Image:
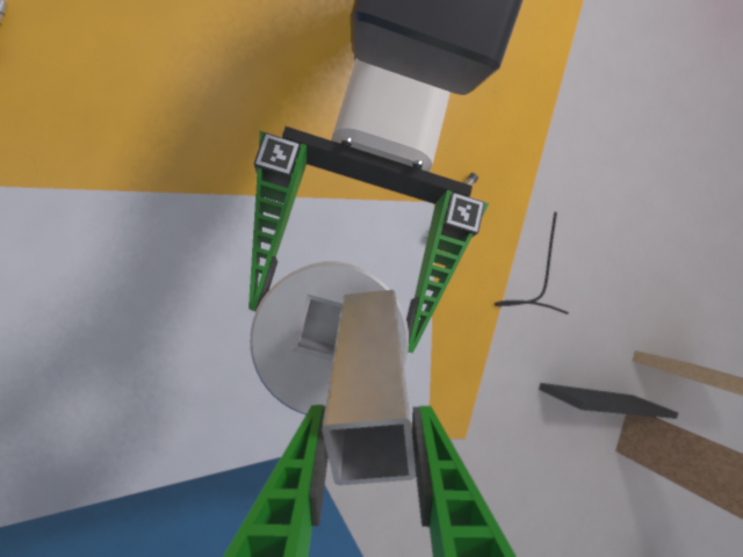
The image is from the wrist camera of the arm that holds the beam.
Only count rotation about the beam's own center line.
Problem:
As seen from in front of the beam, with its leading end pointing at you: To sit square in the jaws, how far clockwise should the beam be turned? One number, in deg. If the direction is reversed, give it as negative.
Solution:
-7
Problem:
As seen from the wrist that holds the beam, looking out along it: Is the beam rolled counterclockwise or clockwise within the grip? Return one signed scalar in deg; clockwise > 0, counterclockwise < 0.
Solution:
-7
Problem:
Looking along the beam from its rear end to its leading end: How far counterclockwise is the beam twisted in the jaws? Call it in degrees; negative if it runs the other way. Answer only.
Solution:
7
